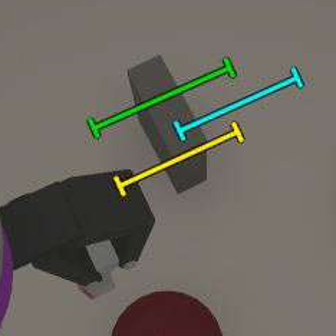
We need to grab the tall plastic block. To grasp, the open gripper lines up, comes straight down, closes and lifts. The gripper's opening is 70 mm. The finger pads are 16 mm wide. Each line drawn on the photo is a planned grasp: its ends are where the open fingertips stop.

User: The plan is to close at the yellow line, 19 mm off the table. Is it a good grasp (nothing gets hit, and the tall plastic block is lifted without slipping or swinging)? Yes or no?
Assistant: Yes
